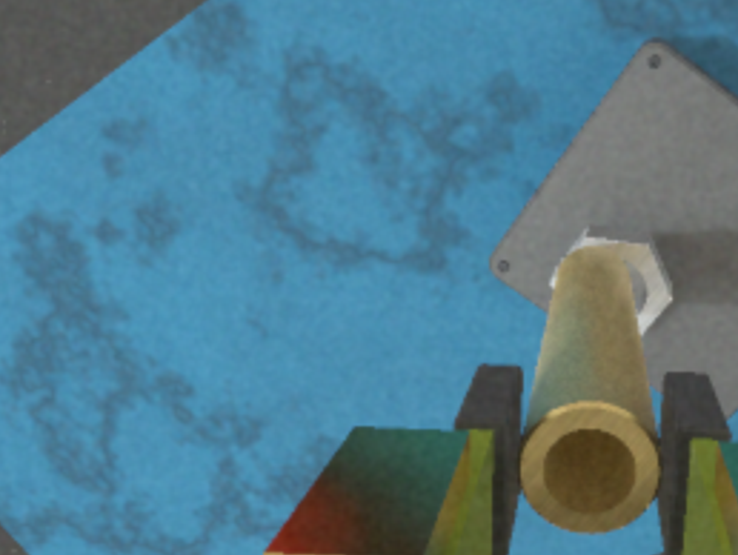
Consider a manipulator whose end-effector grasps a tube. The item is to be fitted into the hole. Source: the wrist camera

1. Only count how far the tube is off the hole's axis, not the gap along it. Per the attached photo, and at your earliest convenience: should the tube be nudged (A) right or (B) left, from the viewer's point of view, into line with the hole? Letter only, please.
A

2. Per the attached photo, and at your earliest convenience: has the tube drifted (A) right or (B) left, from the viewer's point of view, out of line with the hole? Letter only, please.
B

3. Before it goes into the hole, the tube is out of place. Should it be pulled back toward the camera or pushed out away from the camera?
Pushed out

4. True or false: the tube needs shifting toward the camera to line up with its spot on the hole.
False

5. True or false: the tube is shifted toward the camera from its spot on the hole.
True

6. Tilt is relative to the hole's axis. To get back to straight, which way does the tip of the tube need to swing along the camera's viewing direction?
Toward the camera

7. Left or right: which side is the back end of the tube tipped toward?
Right

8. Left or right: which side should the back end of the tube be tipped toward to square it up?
Left
